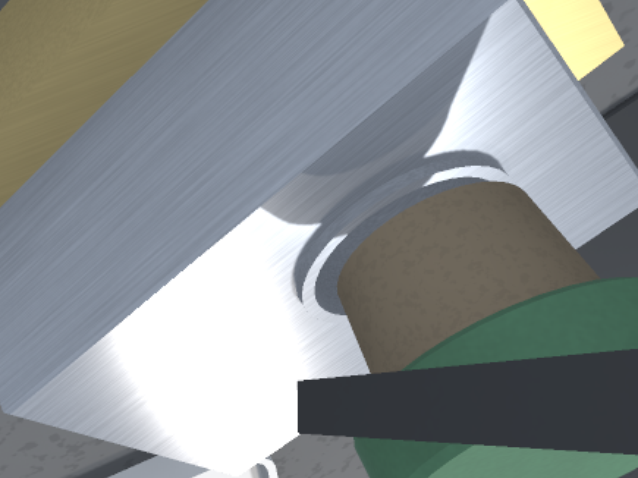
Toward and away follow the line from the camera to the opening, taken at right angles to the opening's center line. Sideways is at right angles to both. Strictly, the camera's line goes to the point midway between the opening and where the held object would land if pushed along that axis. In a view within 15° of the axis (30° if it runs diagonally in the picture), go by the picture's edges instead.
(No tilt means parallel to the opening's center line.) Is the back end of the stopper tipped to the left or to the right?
left

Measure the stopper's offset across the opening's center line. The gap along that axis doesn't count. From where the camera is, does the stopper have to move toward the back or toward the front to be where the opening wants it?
back
